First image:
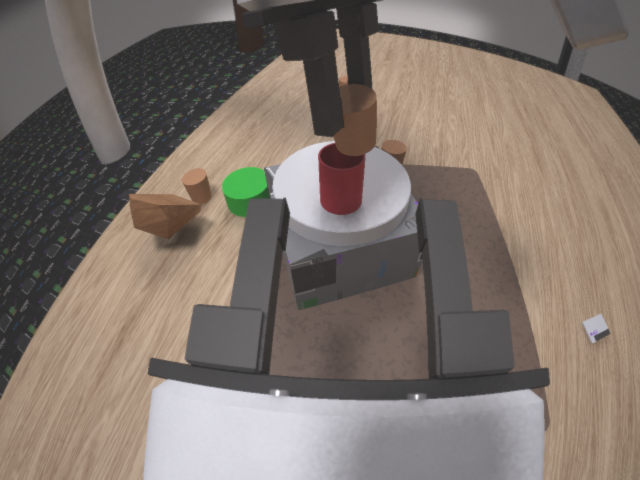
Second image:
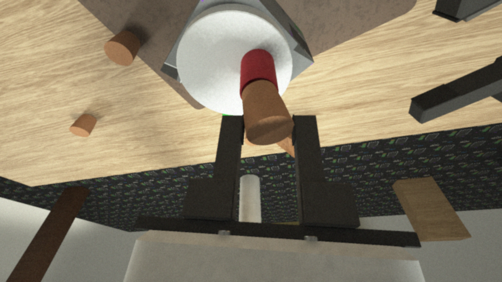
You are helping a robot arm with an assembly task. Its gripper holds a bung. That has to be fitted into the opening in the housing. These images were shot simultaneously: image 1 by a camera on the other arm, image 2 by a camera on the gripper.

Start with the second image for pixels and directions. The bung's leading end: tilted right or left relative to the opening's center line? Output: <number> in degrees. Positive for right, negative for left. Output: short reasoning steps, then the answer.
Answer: Leading end at (259, 94)
30 mm back along its center line: (269, 129)
If it were straight, that would be at (260, 128)
The difference has a component of 8.7 px right
At about 1.72 px/mm, that's 8.7 / 1.72 = 5.1 mm
Its back end leans asin(5.1 / 30) = 10° that way, so its leading end points left
Final answer: -10
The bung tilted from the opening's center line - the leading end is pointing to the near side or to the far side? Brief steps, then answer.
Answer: Leading end at (259, 94)
30 mm back along its center line: (269, 129)
If it were straight, that would be at (260, 128)
The difference has a component of 2.7 px to the far side
At about 1.1 px/mm, that's 2.7 / 1.1 = 2.5 mm
Its back end leans asin(2.5 / 30) = 5° that way, so its leading end points to the near side
Final answer: Near side
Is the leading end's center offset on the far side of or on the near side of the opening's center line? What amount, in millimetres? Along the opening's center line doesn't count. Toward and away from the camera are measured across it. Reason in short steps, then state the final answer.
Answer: The second image: leading end at (259, 94), opening at (259, 93)
The first image: leading end at (356, 142), opening at (341, 155)
Let g be the gap along the axis, d the offset away from the second image's camera, and s the offset to the right in the second image
s ≈ -0.1 mm
In the second image it looks 0.8 mm out along the axis: 0.63 g + 0.78 d = 0.8
In the first image it looks 8.3 mm across the axis (right is positive): -0.92 d - 0.4 s = 8.3
Solving: g = 12.4 mm, d = -9.0 mm
Final answer: 9.0 mm to the near side
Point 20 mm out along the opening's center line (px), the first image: (342, 128)
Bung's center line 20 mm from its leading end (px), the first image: (352, 115)
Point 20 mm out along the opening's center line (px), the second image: (260, 111)
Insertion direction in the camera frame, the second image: [0.00, -0.79, 0.61]
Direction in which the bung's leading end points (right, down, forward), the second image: [-0.18, -0.82, 0.55]
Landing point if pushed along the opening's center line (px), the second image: (258, 83)
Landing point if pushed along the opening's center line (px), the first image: (355, 158)
